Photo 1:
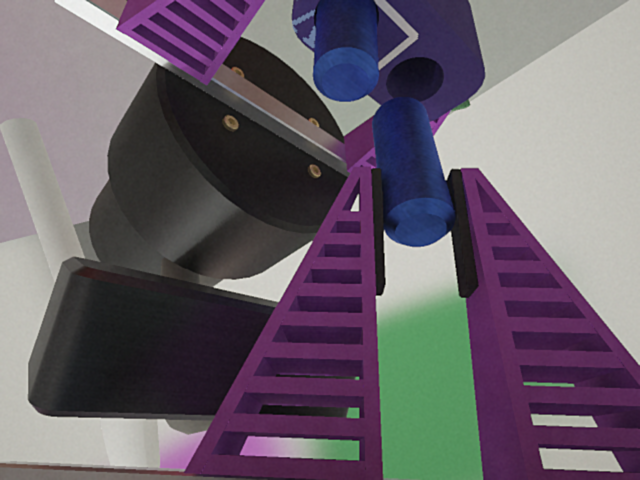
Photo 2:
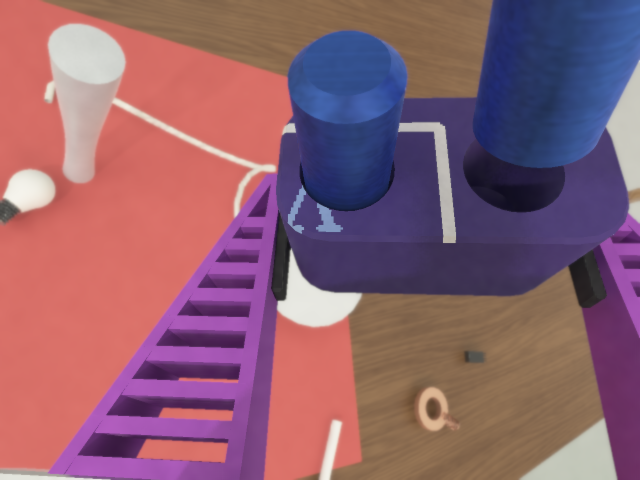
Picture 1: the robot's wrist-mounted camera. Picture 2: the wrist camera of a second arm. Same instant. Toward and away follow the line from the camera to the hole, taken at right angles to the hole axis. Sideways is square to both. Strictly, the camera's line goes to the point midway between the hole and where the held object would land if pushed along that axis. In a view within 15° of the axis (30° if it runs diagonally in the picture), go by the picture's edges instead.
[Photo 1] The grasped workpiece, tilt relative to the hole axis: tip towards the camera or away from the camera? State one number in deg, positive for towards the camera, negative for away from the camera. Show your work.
Tip at (398, 117)
30 mm back along its center line: (414, 200)
If it were straight, that would be at (406, 219)
The difference has a component of 15.5 px towards the camera
At about 2.55 px/mm, that's 15.5 / 2.55 = 6.1 mm
Its tail end leans asin(6.1 / 30) = 12° that way, so its tip points away from the camera
Answer: -12
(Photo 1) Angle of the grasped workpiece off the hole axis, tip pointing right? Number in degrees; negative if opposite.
-4
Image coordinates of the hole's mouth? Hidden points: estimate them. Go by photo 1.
(414, 81)
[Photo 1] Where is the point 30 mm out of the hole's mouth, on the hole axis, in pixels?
(424, 172)
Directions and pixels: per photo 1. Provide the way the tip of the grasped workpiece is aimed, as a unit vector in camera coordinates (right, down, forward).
[0.02, -0.76, 0.65]
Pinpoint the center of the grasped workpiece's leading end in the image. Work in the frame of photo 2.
(529, 137)
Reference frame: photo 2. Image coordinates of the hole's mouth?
(513, 168)
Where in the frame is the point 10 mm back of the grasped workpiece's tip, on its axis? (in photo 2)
(553, 62)
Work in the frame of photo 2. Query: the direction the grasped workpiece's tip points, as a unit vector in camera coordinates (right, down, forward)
[0.18, 0.55, 0.82]
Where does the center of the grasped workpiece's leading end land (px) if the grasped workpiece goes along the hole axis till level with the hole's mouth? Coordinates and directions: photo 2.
(495, 189)
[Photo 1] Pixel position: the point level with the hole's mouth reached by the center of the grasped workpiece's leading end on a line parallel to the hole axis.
(396, 83)
